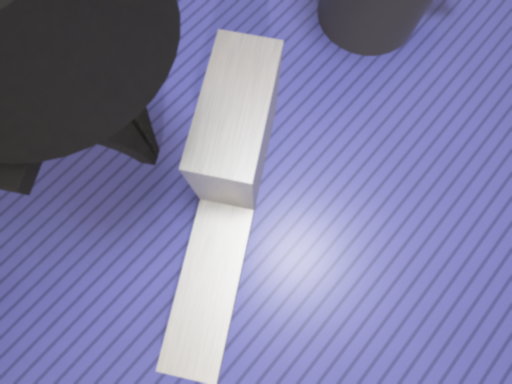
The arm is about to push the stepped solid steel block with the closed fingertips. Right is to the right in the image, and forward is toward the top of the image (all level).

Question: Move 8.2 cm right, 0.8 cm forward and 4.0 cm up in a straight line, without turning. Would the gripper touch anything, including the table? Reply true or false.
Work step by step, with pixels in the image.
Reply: Path of the gripper's tip: (150, 156) to (291, 111)
Height above the table: 1.4 cm to 5.4 cm
After 3.2 cm, a finger hits the stepped solid steel block at (190, 130).
Answer: true
